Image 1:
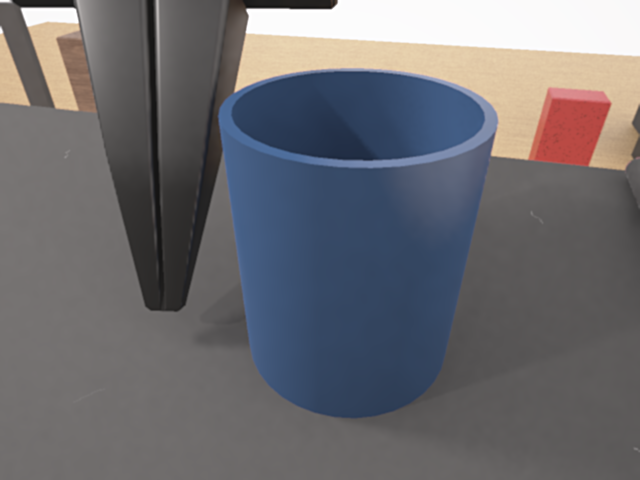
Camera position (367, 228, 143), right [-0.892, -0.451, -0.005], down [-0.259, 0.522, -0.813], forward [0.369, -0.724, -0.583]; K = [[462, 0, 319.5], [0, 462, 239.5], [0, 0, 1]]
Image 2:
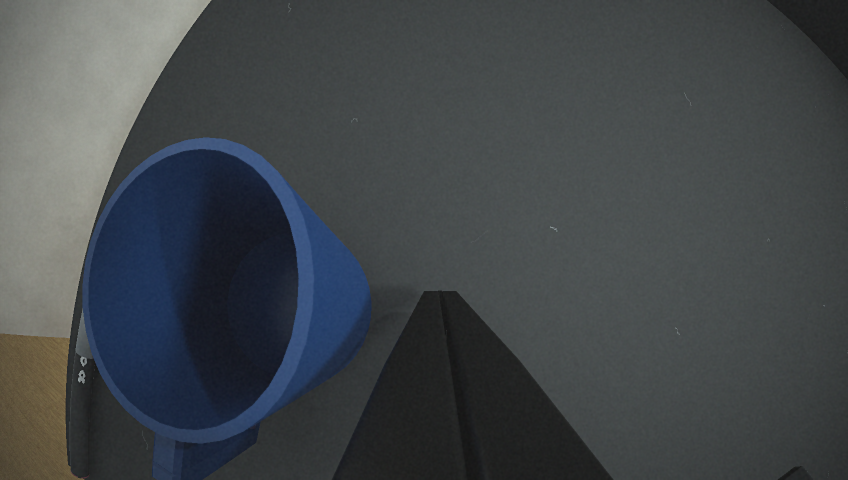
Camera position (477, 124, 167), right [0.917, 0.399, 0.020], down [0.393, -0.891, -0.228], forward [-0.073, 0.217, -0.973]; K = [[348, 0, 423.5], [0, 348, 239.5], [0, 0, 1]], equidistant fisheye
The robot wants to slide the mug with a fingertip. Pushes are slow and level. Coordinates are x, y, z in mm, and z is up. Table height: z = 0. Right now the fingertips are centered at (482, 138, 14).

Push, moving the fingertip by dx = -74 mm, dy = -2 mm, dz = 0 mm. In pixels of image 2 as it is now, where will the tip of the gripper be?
(292, 232)

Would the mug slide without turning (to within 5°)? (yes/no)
no
